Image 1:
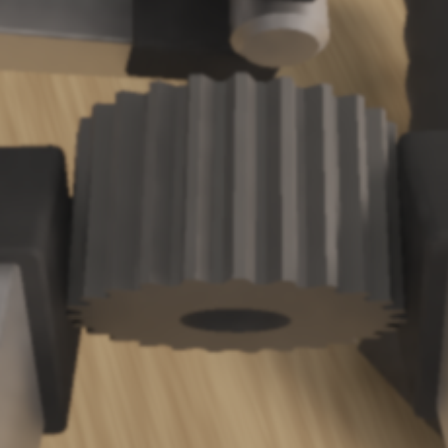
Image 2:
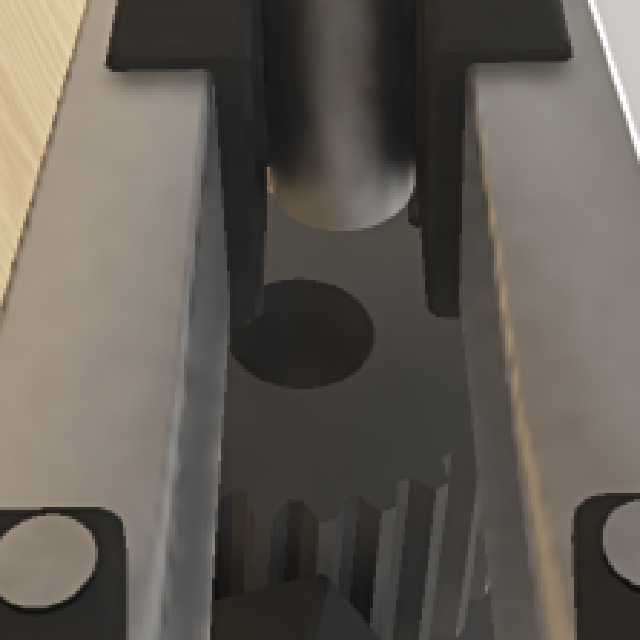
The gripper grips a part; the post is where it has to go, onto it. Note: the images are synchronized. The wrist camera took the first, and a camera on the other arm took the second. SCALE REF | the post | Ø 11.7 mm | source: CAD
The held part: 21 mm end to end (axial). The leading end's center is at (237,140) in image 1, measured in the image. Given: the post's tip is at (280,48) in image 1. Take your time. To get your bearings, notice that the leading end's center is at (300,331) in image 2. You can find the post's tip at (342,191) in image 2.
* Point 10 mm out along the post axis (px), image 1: (285,124)
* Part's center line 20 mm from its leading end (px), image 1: (235,312)
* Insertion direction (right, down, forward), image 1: [-0.04, -0.89, 0.46]
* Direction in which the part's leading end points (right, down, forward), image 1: [0.00, -0.92, 0.40]
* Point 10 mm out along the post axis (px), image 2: (344,281)
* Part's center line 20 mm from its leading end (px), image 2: (290,500)
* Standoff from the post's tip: 10.7 mm
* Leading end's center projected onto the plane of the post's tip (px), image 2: (296,234)
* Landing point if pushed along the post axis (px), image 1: (234,60)
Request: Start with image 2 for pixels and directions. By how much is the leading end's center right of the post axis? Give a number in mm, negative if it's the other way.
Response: -3.8
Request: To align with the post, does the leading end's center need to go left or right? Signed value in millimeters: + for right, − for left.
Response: 3.8
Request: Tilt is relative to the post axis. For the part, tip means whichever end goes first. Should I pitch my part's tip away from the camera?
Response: No.
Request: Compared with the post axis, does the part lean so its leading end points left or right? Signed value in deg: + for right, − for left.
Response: 4
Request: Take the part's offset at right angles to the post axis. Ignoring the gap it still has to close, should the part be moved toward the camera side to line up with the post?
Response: No
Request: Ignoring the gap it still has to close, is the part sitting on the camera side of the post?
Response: Yes
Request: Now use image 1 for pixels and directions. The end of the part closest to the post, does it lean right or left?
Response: It leans right.
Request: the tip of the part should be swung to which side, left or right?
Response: left
